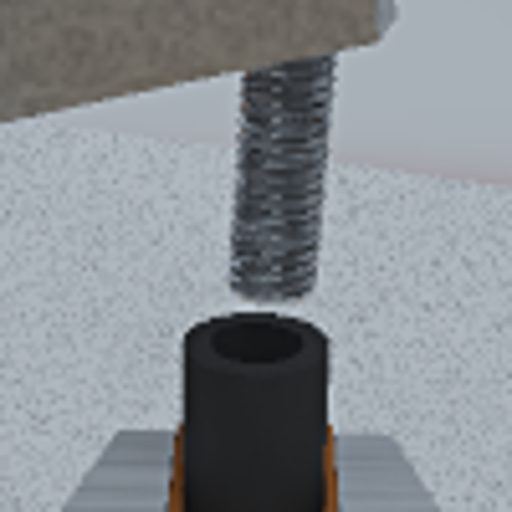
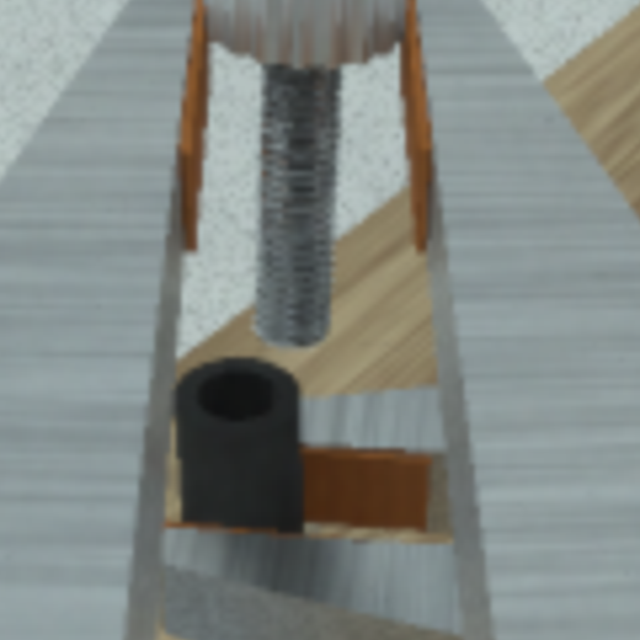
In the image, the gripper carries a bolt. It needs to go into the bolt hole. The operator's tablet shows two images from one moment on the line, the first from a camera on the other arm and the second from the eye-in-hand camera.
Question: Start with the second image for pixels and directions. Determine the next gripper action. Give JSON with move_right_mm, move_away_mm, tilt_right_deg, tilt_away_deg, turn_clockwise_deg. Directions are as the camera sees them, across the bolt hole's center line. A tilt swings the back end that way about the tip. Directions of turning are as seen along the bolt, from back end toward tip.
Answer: {"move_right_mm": -5.8, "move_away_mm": -0.3, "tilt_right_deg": -2, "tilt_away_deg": -3, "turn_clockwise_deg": 0}
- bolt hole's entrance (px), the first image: [256, 342]
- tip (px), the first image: [271, 287]
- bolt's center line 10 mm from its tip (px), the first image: [280, 179]
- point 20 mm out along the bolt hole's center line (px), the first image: [260, 133]
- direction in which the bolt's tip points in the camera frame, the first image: [-0.08, 0.88, 0.47]
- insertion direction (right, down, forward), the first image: [-0.02, 0.90, 0.45]
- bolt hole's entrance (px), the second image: [237, 394]
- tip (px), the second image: [291, 331]
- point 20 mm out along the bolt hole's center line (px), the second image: [232, 235]
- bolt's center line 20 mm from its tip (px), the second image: [298, 159]
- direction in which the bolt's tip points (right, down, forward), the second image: [-0.06, 0.94, 0.34]
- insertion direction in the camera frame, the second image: [-0.02, 0.92, 0.38]
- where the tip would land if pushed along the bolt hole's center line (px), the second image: [292, 392]
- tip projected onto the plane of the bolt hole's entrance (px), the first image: [269, 370]
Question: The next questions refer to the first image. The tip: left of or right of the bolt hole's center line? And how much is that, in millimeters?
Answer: 1.2 mm right
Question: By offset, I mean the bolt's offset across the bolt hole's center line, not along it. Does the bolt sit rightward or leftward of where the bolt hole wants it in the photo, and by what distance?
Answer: Rightward, 1.2 mm
